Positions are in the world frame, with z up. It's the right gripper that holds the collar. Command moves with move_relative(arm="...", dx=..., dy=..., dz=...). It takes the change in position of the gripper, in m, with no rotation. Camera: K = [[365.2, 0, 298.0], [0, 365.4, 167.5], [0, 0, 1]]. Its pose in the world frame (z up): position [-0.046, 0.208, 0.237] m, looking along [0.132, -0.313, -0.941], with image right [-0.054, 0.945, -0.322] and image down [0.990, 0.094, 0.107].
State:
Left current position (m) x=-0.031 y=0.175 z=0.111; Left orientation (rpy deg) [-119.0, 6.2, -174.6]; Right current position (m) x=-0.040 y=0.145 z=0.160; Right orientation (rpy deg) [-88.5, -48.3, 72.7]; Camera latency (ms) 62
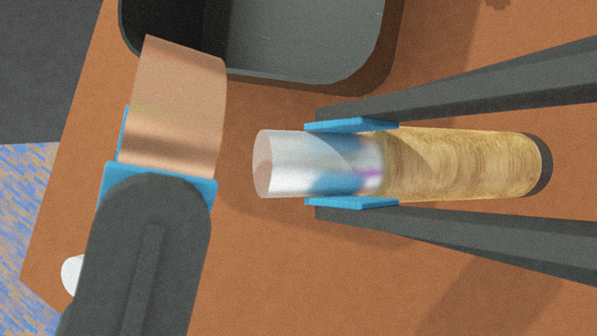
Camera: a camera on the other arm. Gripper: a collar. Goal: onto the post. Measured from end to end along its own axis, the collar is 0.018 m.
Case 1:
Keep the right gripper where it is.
move_relative(arm="right", dx=0.000, dy=0.000, dz=0.000)
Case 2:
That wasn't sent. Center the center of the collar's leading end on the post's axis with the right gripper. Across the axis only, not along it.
move_relative(arm="right", dx=0.004, dy=-0.011, dz=-0.012)
